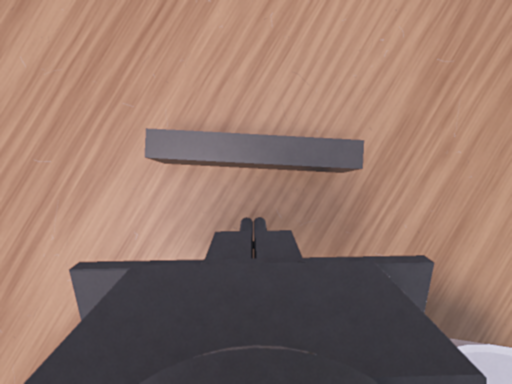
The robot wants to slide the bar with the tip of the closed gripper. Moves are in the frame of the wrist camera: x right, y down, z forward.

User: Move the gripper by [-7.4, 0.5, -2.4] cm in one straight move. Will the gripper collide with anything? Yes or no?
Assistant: No

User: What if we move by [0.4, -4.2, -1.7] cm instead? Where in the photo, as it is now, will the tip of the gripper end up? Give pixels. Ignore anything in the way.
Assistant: [259, 153]

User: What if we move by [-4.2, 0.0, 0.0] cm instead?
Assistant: [187, 223]

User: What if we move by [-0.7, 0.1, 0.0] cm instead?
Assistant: [242, 225]
